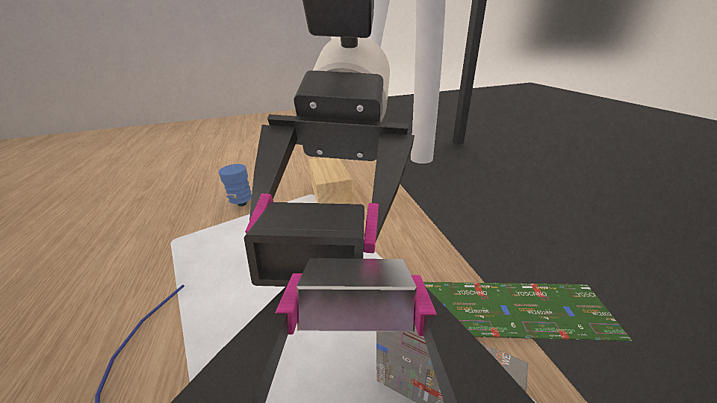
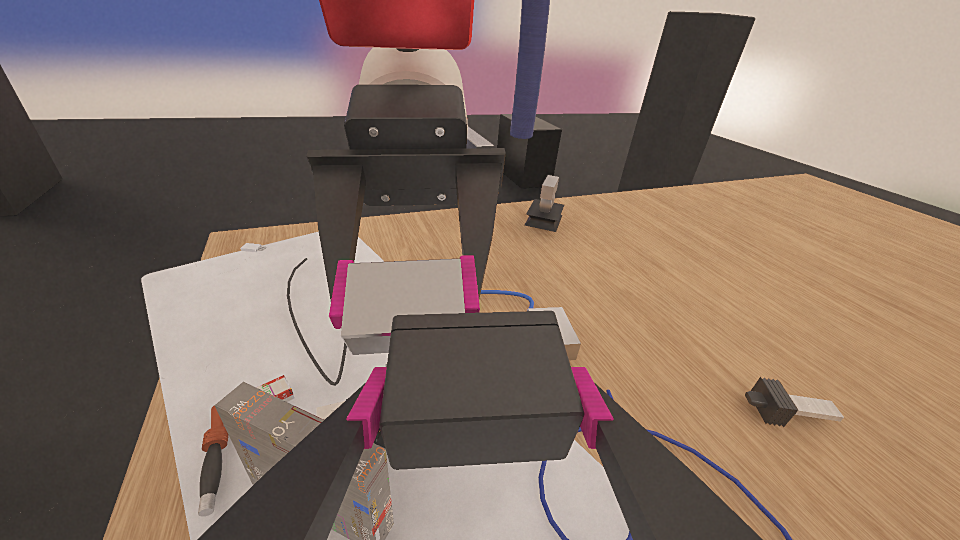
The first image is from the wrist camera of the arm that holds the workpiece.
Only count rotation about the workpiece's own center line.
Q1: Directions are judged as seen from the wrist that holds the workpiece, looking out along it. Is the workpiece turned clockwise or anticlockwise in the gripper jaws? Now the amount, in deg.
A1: 0°
